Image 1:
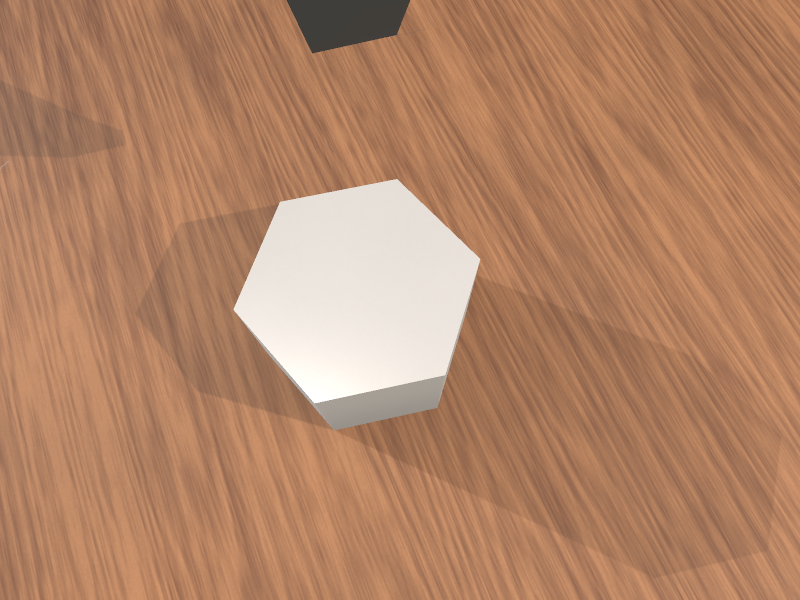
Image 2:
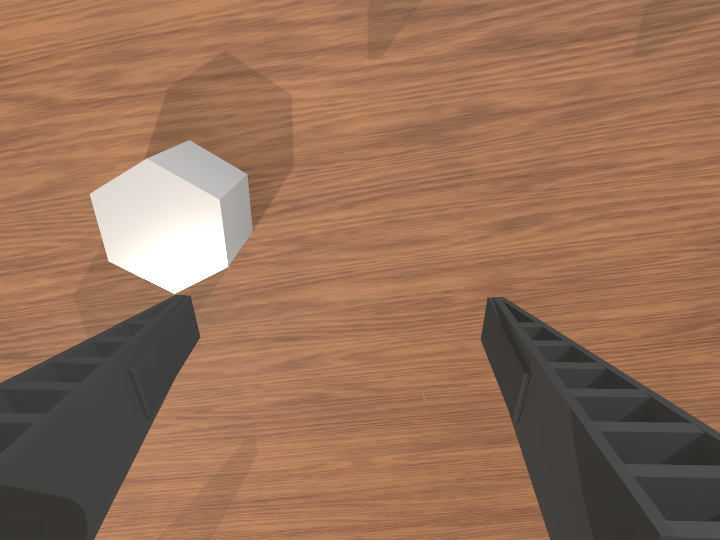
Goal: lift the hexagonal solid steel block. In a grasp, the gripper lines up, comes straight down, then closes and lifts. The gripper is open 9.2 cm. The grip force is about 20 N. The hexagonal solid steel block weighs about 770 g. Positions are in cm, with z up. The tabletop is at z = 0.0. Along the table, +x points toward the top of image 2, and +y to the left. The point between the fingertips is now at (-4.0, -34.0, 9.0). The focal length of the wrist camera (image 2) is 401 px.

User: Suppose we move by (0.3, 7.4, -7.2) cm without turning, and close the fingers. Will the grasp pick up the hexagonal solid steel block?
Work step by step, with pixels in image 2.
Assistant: Open fingertips: (100, 225) and (290, 226)
Their height above the table: 1.8 cm
Way in: clear.
The fingers overlap it by 2.3 cm from their tips.
Width at the pads: 5.2 cm
Once gripped, the pads press on it head-on.
Weight: about 770 g
Center of mass: (182, 215), 0.6 cm horizontally from the middle of where it's gripped
The pads can hold that.
Answer: Yes.

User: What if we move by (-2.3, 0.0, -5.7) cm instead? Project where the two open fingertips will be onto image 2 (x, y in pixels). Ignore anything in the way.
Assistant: (251, 290) and (446, 291)

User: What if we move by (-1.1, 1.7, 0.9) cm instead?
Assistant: (138, 360) and (432, 363)
